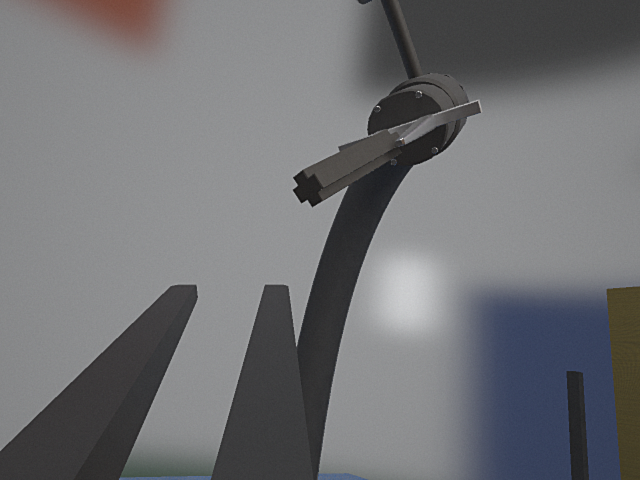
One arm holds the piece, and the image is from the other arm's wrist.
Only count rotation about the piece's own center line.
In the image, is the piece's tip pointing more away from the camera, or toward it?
Toward
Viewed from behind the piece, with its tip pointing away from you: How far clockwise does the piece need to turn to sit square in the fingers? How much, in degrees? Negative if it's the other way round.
-17
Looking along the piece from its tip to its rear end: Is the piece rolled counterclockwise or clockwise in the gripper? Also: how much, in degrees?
17° counterclockwise
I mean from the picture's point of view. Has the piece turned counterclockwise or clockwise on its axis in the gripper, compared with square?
Counterclockwise
